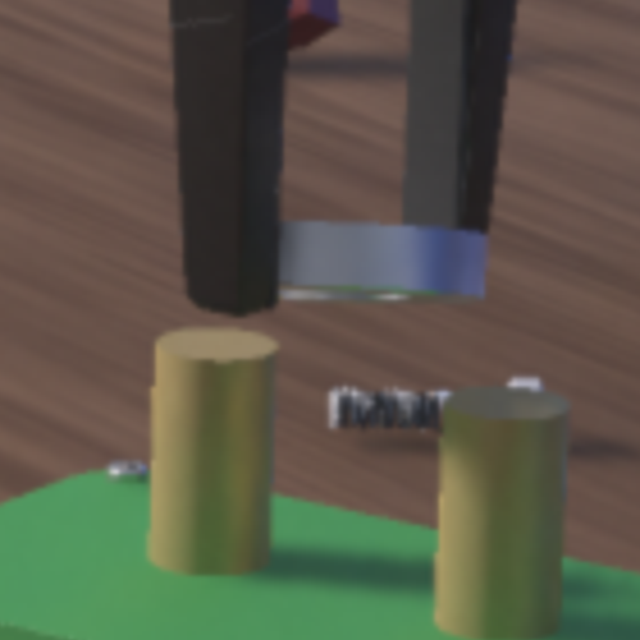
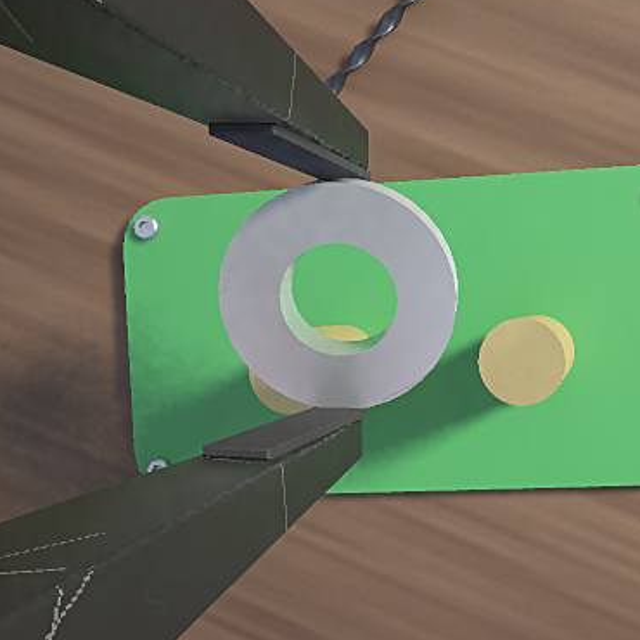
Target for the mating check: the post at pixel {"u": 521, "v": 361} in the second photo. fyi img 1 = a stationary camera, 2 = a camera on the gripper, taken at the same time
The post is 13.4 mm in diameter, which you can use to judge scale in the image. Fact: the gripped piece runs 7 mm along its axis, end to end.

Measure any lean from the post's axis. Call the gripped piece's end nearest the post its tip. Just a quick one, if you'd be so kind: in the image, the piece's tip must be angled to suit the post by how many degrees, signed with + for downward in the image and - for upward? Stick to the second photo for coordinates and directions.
+14°
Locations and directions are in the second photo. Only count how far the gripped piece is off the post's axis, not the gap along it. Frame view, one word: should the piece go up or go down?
down
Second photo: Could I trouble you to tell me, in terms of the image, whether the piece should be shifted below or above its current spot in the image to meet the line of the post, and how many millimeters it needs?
Below, 11 mm
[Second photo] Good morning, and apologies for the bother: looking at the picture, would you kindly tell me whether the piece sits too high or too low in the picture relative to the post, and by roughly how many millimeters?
Too high, by 11 mm
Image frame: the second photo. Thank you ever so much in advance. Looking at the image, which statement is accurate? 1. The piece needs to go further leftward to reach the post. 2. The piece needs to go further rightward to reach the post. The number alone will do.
2
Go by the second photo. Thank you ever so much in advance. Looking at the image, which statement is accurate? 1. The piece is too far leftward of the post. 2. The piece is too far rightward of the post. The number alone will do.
1
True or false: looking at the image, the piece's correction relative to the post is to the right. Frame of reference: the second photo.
True
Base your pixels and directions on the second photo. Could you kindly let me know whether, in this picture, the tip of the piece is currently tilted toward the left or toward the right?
The tip is tilted toward the left.
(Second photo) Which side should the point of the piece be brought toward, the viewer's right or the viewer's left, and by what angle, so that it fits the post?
The viewer's right, 10°
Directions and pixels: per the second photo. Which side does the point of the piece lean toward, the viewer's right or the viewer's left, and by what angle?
The viewer's left, 10°
